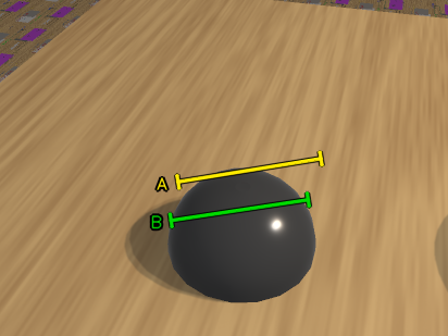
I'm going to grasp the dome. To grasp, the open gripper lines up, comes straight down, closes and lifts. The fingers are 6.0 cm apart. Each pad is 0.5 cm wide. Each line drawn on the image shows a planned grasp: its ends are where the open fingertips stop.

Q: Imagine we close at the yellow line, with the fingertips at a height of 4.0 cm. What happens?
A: The fingers miss it, and close on air.
